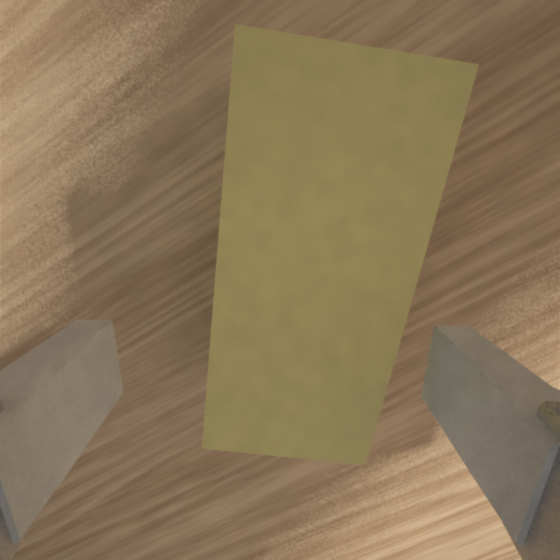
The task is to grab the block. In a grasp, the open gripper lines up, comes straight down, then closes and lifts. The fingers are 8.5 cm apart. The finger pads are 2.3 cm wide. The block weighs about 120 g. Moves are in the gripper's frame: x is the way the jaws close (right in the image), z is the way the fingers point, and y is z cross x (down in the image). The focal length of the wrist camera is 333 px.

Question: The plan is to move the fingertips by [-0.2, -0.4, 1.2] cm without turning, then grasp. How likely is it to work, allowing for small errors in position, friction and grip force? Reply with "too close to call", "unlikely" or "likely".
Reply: likely

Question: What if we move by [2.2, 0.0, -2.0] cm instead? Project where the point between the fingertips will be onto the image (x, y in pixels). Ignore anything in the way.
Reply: [374, 411]

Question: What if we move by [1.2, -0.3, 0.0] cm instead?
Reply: [316, 352]

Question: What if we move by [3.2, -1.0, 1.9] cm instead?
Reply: [374, 302]

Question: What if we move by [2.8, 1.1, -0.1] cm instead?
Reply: [373, 397]
